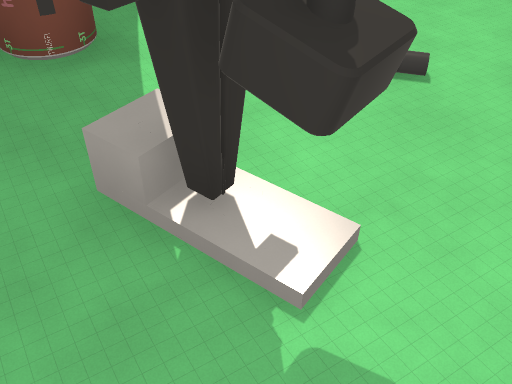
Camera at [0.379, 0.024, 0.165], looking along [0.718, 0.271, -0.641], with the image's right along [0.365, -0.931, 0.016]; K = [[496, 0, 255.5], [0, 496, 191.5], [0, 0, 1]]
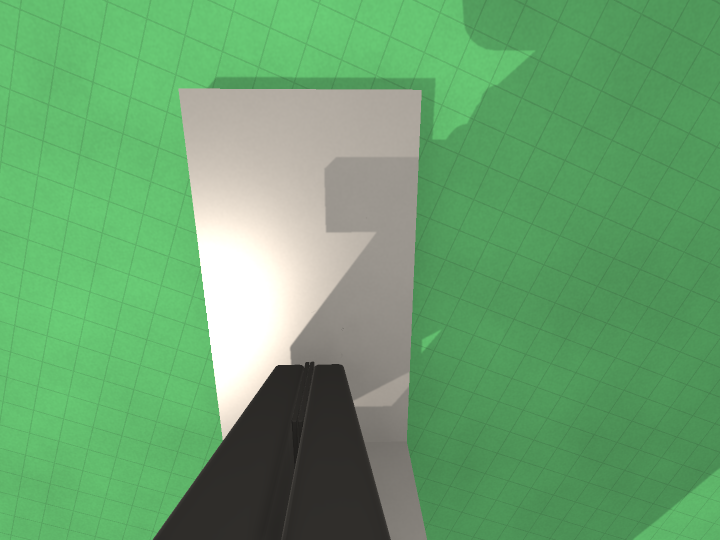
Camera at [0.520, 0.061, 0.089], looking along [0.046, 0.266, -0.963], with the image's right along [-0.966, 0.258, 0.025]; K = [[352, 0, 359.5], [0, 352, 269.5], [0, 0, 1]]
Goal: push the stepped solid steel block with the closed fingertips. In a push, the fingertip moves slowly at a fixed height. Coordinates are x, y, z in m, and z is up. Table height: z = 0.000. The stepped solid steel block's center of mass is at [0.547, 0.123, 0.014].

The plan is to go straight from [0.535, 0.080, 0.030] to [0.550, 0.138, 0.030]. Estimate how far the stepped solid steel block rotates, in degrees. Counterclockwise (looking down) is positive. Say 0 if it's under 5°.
0
